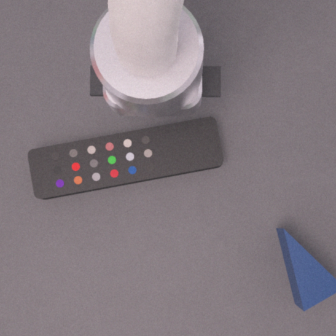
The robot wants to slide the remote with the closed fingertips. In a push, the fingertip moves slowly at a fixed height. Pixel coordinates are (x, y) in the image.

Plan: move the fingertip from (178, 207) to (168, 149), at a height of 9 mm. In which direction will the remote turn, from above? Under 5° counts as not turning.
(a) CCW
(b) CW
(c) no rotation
a
